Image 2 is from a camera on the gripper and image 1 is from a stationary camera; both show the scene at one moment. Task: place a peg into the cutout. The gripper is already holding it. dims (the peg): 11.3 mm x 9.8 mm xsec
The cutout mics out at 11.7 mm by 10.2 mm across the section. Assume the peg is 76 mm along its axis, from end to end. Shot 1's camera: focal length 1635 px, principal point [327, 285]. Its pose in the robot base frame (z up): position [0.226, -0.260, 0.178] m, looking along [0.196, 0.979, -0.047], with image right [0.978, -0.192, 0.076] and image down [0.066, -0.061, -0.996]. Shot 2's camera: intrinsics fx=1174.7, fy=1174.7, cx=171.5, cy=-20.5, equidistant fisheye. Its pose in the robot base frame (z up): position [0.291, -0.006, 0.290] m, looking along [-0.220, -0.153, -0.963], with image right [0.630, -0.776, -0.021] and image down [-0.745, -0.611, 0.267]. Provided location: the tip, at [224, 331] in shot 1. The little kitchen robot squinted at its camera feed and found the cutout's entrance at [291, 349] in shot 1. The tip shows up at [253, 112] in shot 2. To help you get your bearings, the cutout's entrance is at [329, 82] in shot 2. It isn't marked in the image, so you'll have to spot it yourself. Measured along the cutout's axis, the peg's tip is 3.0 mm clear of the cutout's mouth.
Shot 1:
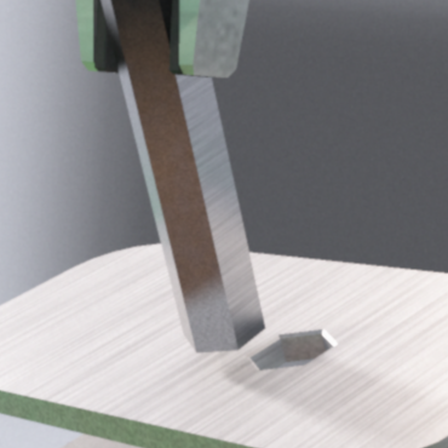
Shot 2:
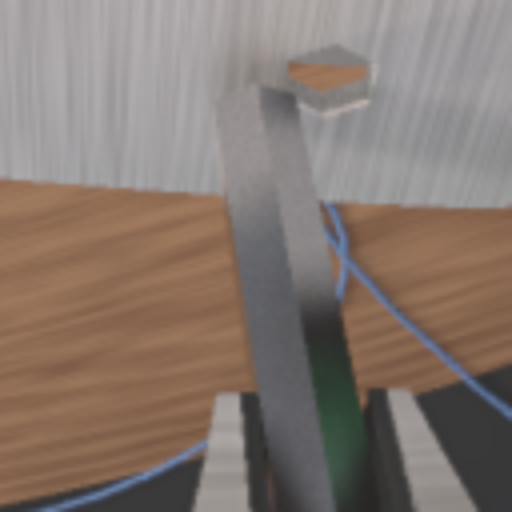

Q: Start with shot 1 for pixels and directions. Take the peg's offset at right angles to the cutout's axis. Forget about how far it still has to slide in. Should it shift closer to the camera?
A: Yes
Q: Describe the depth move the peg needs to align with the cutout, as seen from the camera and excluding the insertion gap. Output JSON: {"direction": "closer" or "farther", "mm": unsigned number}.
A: {"direction": "closer", "mm": 4.9}
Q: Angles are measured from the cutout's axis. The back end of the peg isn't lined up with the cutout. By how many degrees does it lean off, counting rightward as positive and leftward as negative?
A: +2°
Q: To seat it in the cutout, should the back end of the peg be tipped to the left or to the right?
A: left
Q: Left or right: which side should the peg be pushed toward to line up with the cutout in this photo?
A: right
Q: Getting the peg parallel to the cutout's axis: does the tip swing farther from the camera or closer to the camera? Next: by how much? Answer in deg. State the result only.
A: Closer, 10°
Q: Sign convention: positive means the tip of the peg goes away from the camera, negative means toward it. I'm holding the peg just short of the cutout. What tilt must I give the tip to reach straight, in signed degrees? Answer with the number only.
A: -10
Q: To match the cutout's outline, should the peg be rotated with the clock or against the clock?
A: with
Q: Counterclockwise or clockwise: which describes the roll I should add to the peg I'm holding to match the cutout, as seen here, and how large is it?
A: Clockwise, 3°.
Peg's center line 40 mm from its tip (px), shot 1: [160, 53]
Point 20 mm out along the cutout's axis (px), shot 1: [255, 207]
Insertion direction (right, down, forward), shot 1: [0.22, 0.91, 0.35]
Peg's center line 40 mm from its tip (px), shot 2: [309, 423]
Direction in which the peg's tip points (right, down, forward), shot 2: [-0.10, -0.71, 0.70]
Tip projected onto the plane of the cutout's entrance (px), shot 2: [253, 94]
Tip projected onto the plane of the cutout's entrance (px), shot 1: [229, 351]
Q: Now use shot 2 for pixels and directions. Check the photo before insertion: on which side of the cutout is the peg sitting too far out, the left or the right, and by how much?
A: The left, 9.2 mm
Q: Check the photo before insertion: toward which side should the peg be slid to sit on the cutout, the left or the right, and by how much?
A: The right, 9.2 mm
